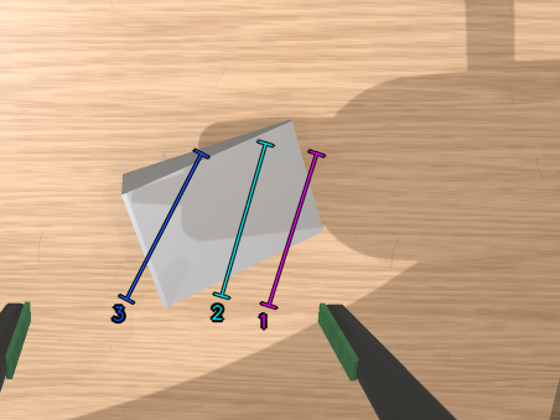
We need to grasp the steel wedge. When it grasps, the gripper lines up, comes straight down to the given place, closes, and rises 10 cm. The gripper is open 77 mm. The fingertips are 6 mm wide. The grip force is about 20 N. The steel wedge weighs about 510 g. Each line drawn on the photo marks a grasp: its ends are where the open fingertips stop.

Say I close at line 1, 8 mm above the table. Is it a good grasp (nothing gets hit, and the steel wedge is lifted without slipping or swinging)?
No.
